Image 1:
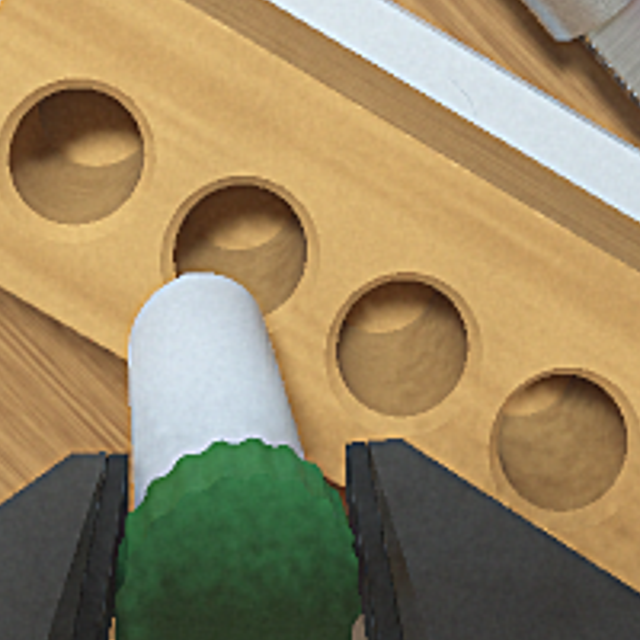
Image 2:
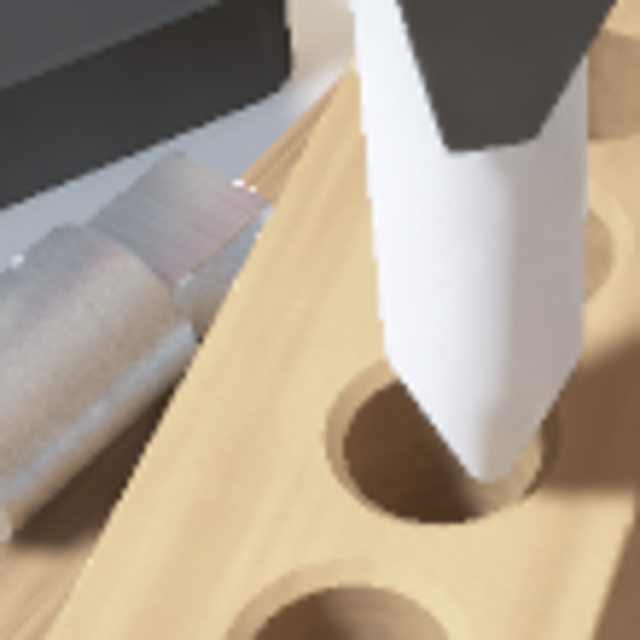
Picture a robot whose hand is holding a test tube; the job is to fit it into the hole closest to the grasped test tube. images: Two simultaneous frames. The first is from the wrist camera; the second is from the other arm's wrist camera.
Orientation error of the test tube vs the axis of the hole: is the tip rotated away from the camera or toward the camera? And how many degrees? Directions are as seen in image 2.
6 deg toward
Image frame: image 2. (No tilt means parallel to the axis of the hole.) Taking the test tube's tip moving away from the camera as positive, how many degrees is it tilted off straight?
-6°
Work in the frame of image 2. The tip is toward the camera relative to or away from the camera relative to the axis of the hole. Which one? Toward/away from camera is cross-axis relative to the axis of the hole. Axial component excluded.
Toward
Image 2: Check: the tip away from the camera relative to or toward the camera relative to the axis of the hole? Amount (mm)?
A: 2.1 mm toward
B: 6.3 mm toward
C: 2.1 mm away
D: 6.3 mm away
B
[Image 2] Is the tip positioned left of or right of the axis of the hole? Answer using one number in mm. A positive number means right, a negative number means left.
4.4
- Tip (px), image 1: (189, 289)
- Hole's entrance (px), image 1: (240, 257)
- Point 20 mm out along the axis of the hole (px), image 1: (241, 324)
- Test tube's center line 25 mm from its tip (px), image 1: (204, 384)
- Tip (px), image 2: (490, 465)
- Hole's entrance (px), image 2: (442, 433)
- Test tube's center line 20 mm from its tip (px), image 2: (483, 296)
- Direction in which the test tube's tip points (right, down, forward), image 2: [0.01, 0.65, 0.76]
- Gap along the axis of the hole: 2.8 mm
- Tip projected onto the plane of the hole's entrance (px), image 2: (490, 484)
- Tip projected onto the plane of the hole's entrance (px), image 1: (189, 280)
